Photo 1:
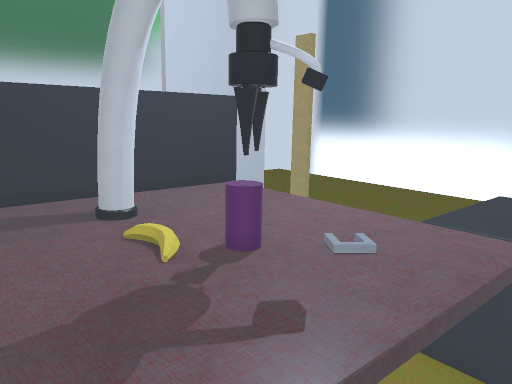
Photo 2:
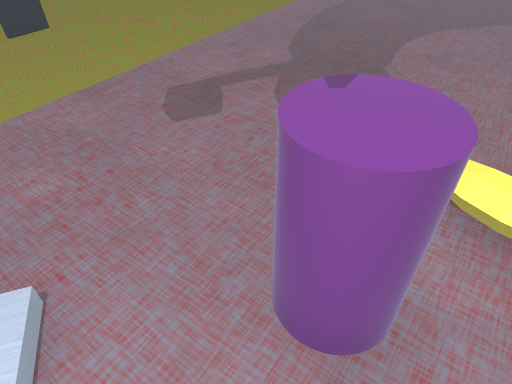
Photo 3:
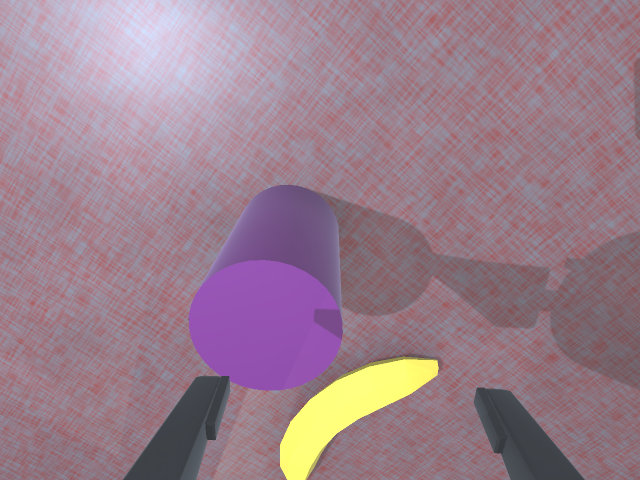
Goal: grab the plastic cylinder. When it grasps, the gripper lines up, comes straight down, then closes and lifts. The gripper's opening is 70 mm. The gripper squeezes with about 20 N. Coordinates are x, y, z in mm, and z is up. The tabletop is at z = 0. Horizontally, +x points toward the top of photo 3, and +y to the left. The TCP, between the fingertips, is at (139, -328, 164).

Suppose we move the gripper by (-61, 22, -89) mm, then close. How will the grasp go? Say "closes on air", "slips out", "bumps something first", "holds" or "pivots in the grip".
closes on air

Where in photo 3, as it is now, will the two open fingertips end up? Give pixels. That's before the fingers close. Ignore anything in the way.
(233, 358) and (365, 364)

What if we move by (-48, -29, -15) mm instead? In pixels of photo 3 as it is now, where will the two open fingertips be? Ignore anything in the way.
(330, 460) and (525, 470)

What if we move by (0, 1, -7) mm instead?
(231, 366) and (463, 377)

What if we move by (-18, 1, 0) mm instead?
(232, 430) and (463, 441)

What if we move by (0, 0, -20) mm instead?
(243, 341) and (455, 350)
